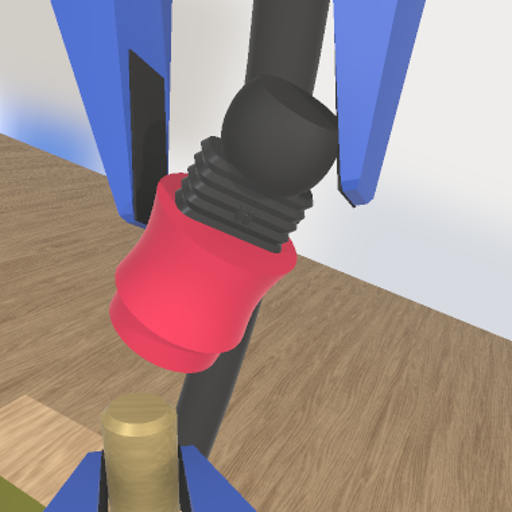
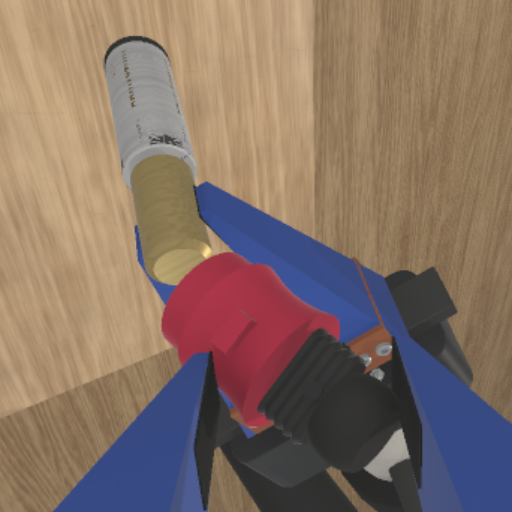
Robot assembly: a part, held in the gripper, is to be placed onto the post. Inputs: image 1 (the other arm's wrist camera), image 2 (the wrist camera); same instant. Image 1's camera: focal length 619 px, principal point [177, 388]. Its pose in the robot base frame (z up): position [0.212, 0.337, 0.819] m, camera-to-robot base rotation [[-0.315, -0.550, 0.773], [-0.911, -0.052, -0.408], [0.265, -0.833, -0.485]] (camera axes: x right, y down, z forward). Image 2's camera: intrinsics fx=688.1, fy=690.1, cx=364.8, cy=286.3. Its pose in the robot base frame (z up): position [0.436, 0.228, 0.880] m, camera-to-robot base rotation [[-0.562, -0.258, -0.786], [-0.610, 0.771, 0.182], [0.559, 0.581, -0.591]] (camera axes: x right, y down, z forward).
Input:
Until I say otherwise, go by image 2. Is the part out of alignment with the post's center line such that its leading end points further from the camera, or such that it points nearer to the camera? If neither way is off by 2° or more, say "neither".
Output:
neither
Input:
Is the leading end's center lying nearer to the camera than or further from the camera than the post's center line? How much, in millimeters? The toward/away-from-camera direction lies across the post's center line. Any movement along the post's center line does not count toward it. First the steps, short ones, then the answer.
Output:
Image 2: leading end at [206, 298], post at [180, 267]
Image 1: leading end at [164, 329], post at [138, 407]
Let g be the gap along the axis, d the offset away from image 2's camera, and s the offset to the right in image 2
s ≈ 4.3 mm
In image 2 it looks 8.5 mm out along the axis: 0.74 g + 0.67 d - 0.01 s = 8.5
In image 1 it looks 17.1 mm out along the axis: 0.85 g - 0.46 d - 0.25 s = 17.1
Solving: g = 17.7 mm, d = -6.8 mm
So: 6.8 mm nearer
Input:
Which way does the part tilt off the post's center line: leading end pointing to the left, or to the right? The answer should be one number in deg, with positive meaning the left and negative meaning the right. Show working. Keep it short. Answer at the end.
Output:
Leading end at [206, 298]
50 mm back along its center line: [362, 428]
If it were straight, that would be at [251, 490]
The difference has a component of 125.0 px to the right
At about 4.91 px/mm, that's 125.0 / 4.91 = 25.5 mm
Its rear end leans asin(25.5 / 50) = 31° that way, so its leading end points to the left
So: 31
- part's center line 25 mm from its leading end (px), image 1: [218, 240]
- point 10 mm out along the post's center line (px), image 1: [135, 369]
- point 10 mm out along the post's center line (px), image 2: [187, 296]
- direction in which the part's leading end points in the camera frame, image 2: [-0.75, -0.54, 0.37]
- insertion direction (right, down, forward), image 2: [-0.32, -0.74, 0.59]
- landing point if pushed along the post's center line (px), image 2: [193, 246]
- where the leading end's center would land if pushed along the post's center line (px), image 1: [167, 397]
